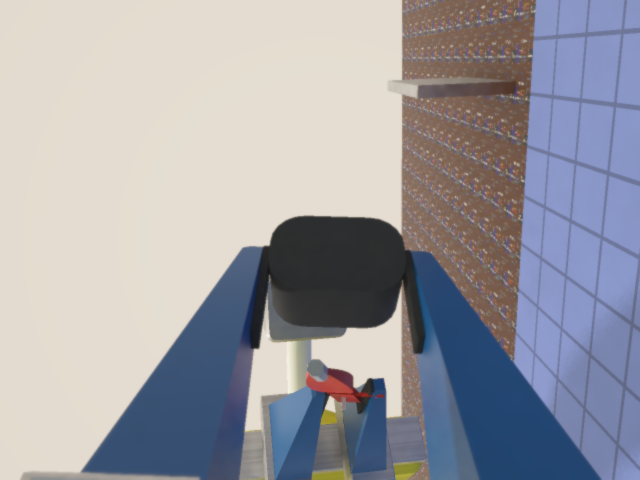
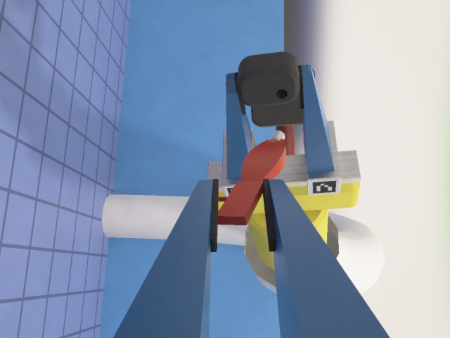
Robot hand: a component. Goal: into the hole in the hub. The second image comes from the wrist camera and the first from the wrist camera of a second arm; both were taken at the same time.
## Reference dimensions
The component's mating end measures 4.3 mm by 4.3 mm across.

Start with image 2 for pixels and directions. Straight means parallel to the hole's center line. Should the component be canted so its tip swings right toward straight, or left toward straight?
Left
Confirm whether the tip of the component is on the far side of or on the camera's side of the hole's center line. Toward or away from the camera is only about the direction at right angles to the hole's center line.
far side
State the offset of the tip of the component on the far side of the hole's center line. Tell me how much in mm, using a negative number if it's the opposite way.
1
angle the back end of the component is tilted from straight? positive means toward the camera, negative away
+14°
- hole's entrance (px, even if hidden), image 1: (308, 305)
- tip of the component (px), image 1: (315, 367)
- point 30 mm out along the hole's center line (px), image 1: (308, 367)
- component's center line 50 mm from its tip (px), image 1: (346, 395)
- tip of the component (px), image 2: (278, 136)
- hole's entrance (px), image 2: (281, 94)
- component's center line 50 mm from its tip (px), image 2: (239, 205)
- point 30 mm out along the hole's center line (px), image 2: (283, 136)
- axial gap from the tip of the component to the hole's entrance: 28 mm
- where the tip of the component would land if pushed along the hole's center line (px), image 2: (277, 96)
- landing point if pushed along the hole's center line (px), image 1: (316, 310)
